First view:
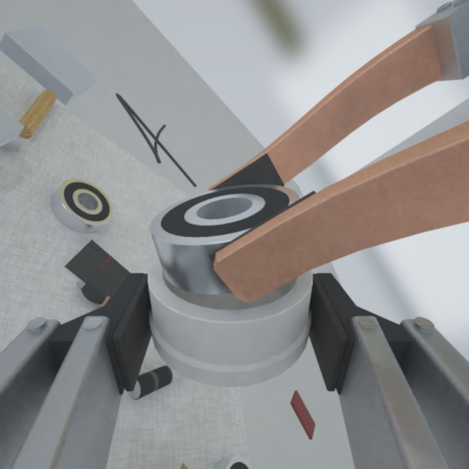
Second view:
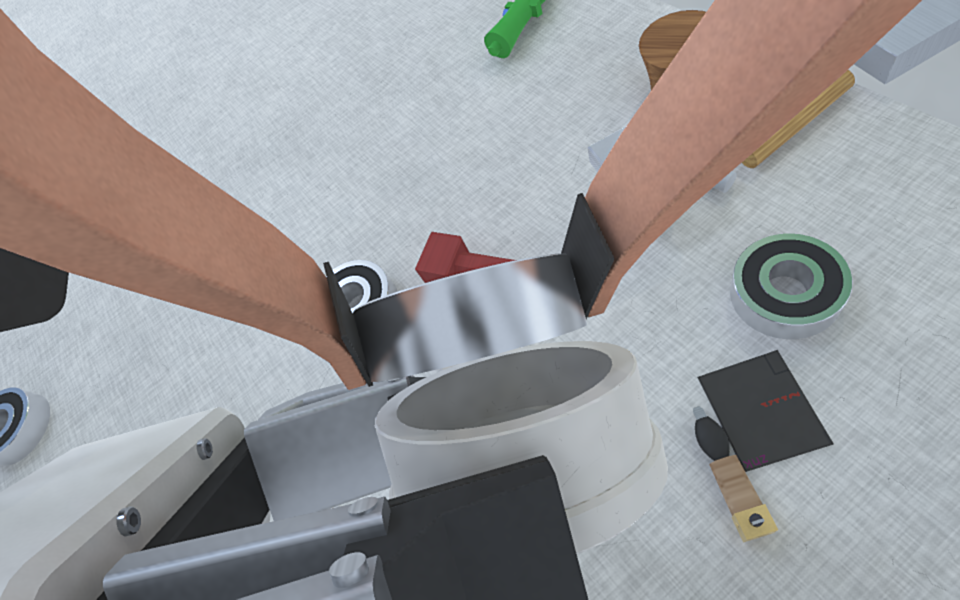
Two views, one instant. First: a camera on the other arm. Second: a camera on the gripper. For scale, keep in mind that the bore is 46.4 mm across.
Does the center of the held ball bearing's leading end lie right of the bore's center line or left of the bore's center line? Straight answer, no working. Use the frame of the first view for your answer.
Right
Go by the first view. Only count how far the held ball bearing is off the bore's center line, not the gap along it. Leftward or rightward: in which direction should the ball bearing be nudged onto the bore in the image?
Leftward
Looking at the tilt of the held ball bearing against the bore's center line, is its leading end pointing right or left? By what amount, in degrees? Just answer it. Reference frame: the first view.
Right, 10.2°
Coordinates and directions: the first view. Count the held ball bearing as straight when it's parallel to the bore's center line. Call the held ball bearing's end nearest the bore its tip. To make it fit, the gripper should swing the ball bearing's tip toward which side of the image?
Left
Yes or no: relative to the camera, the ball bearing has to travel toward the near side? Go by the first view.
No
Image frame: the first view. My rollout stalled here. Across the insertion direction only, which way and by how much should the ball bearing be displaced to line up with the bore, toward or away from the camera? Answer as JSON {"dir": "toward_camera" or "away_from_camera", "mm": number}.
{"dir": "away_from_camera", "mm": 3.2}
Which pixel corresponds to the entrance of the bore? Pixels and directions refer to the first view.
[230, 265]
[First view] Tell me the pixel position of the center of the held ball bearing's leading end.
[232, 249]
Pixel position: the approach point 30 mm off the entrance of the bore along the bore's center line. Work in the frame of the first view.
[230, 180]
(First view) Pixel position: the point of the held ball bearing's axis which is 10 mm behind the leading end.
[227, 221]
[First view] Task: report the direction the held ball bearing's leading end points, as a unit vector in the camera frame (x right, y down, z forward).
[0.18, 0.89, 0.42]
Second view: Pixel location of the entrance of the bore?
[502, 382]
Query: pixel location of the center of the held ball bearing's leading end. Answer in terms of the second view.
[478, 352]
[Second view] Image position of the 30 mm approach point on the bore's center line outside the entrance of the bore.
[467, 245]
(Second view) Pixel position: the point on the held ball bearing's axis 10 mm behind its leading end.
[466, 305]
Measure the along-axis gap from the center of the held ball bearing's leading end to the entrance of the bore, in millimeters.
7.9 mm
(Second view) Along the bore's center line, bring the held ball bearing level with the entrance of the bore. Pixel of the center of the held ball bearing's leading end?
[488, 387]
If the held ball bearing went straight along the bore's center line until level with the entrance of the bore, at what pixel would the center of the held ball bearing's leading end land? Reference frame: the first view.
[232, 270]
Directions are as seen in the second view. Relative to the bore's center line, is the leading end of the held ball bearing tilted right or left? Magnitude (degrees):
Right, 0.3°
